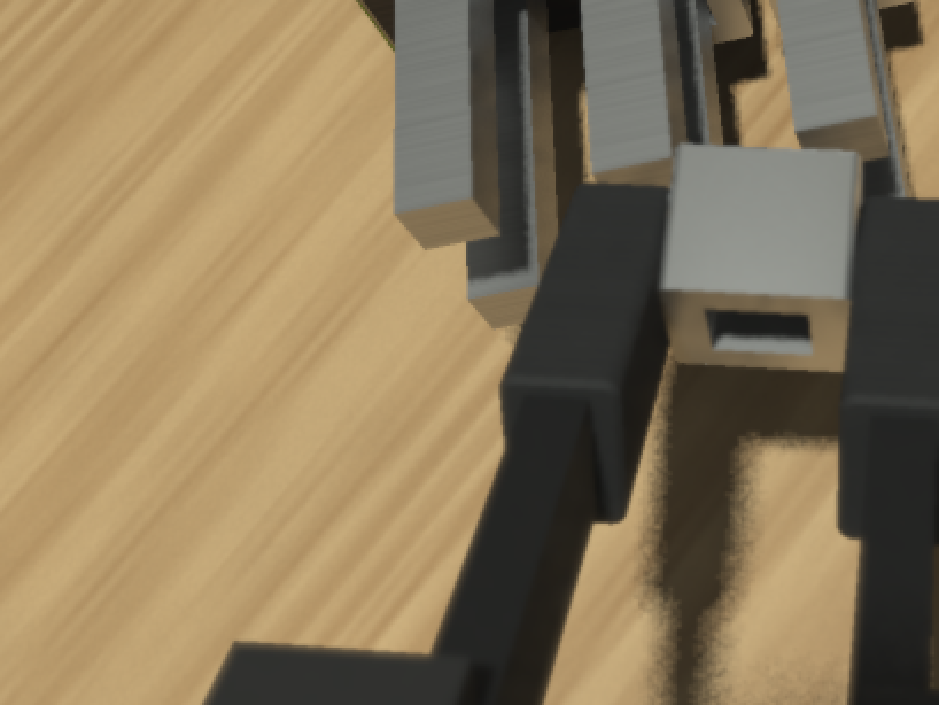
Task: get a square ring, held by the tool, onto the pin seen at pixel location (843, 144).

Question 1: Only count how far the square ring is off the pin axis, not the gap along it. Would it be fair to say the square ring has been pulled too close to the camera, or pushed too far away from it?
pulled

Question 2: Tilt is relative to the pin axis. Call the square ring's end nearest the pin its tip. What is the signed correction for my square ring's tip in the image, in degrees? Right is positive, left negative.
-11.0°

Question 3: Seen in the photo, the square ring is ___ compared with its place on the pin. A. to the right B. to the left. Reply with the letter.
B

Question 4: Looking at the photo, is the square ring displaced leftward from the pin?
Yes

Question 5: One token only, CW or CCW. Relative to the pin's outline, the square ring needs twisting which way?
CCW

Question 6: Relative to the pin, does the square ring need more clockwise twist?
No.

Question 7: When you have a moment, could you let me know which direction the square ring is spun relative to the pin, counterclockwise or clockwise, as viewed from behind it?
Clockwise
